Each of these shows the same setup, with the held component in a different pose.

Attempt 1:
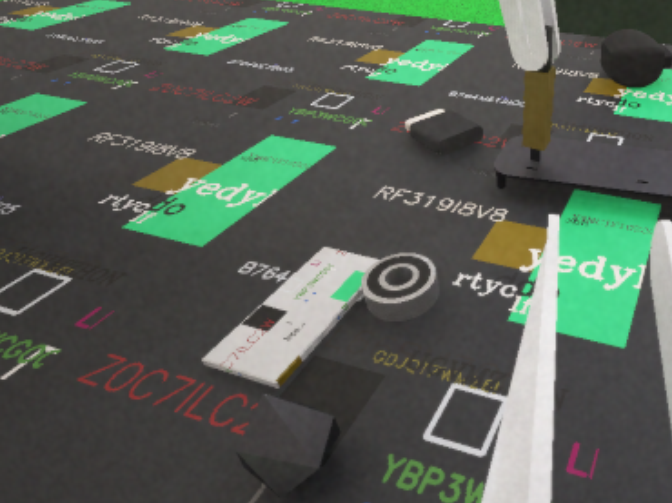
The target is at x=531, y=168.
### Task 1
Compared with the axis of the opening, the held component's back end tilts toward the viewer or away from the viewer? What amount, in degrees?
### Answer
toward, 4°
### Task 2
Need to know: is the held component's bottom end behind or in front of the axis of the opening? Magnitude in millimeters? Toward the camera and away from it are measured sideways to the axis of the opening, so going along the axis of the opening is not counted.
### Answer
behind, 7.5 mm
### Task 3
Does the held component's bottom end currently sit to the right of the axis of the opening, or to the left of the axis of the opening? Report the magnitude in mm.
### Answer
right, 2.2 mm
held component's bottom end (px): x=535, y=160
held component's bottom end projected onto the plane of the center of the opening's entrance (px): x=535, y=161

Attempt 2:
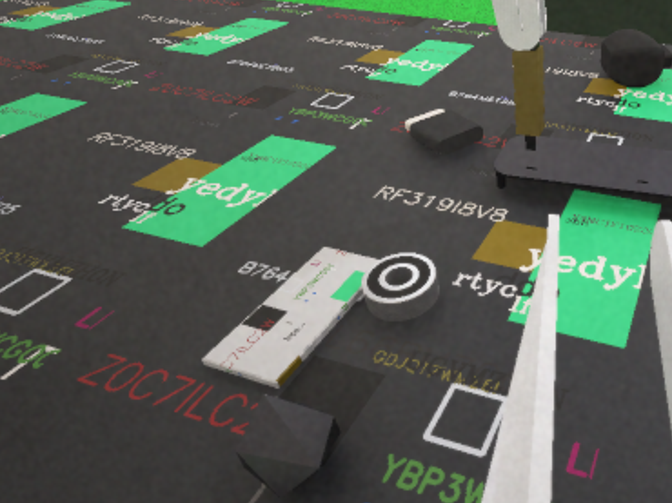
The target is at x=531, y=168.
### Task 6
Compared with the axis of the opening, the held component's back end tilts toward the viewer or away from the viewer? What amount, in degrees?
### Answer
0°
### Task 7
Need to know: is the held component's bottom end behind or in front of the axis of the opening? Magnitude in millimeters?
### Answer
0.0 mm
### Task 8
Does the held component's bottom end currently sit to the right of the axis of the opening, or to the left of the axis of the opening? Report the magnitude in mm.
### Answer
0.0 mm
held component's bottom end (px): x=531, y=149
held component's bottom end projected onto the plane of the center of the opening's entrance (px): x=531, y=168

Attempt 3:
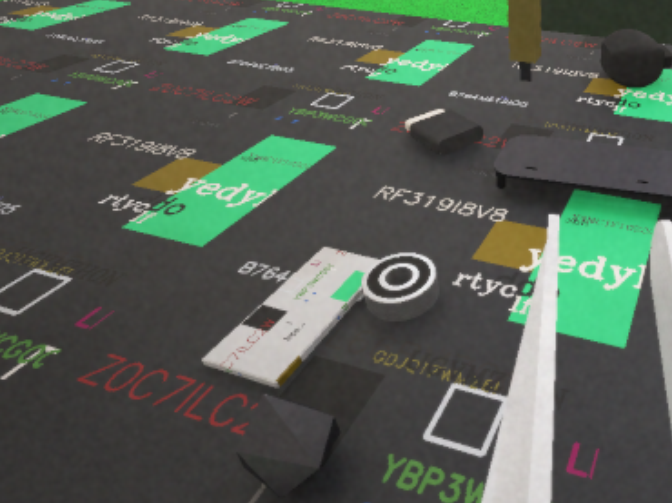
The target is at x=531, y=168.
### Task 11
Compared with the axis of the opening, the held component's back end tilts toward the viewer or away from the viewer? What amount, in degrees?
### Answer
0°
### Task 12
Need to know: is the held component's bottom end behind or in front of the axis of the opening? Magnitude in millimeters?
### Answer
behind, 0.3 mm
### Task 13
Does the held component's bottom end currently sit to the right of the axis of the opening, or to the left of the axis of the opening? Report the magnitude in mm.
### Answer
left, 1.4 mm
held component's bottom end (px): x=526, y=80
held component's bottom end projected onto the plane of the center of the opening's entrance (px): x=529, y=167

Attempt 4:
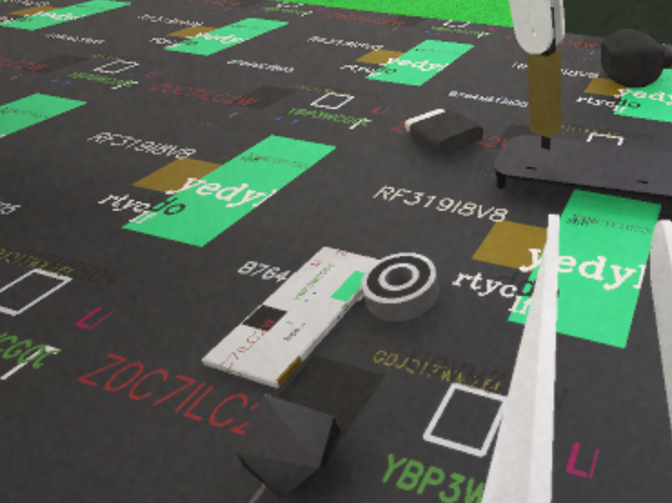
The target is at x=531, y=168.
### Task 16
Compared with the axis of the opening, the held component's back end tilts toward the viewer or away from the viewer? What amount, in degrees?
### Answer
toward, 3°
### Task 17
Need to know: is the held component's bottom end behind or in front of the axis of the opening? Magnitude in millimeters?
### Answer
behind, 5.6 mm
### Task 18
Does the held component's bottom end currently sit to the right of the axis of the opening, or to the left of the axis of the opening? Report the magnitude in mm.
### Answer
right, 8.3 mm
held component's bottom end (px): x=546, y=148
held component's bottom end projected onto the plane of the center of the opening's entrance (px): x=546, y=162

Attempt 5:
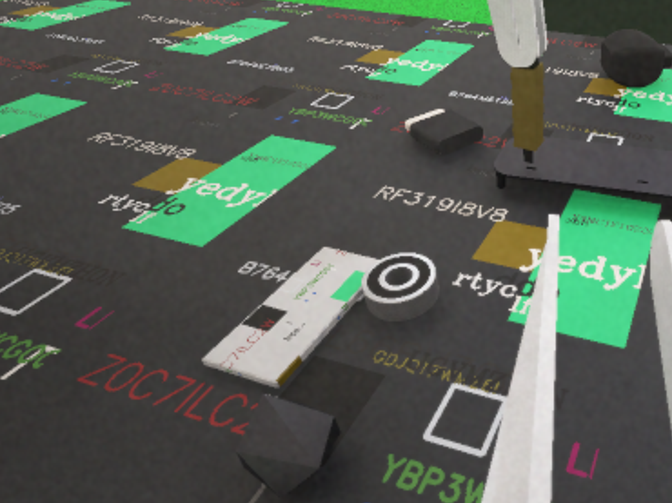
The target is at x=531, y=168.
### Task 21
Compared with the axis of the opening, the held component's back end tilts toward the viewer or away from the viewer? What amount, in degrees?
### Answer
toward, 2°
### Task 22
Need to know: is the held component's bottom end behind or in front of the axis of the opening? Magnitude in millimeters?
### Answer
in front, 0.5 mm
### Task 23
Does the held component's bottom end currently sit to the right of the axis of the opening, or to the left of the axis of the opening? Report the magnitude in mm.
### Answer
left, 1.3 mm
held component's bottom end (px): x=529, y=162
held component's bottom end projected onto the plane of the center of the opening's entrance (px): x=529, y=168

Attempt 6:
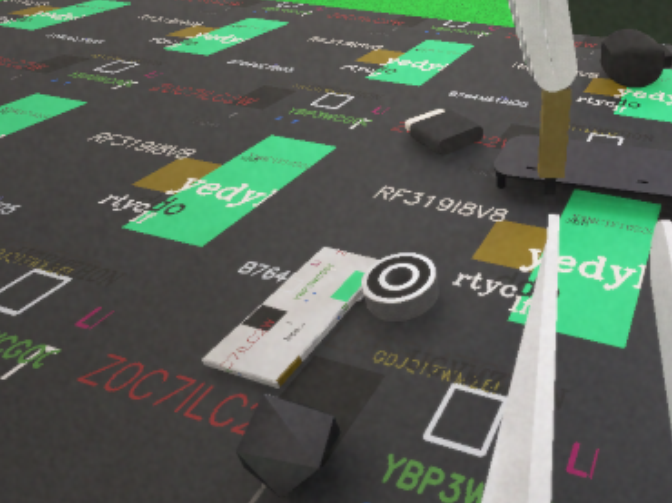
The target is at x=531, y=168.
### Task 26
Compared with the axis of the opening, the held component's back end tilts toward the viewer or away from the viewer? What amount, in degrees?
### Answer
away, 10°
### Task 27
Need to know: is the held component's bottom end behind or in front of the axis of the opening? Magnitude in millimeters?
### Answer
in front, 26.5 mm
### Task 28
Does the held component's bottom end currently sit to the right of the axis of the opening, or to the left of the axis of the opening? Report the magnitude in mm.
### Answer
right, 9.1 mm
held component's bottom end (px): x=549, y=194
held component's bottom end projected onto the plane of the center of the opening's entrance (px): x=549, y=195

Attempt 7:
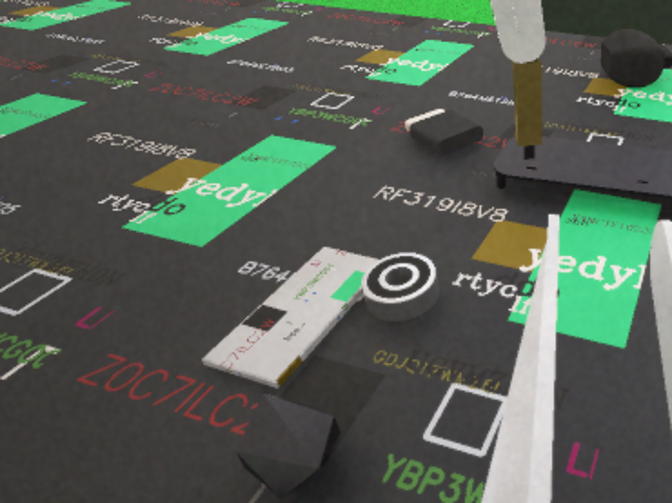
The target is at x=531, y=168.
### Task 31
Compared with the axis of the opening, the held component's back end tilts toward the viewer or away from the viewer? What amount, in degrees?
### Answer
toward, 2°
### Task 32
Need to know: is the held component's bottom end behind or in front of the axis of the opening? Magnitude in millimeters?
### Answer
in front, 4.7 mm
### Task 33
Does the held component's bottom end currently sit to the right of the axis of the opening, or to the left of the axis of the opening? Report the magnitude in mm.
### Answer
left, 1.1 mm
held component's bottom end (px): x=529, y=158
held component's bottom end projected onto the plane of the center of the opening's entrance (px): x=529, y=172

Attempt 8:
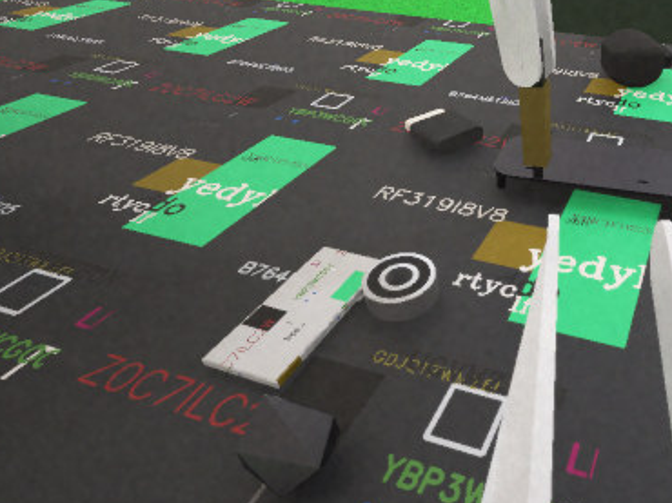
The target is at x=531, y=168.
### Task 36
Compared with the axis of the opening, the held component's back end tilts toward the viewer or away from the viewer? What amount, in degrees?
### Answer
toward, 5°
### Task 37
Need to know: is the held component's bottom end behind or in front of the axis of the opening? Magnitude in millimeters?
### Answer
in front, 10.1 mm
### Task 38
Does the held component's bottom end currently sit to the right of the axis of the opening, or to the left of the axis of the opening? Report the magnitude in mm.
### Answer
right, 3.6 mm
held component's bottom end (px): x=538, y=177
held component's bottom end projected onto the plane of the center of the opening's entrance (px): x=538, y=177
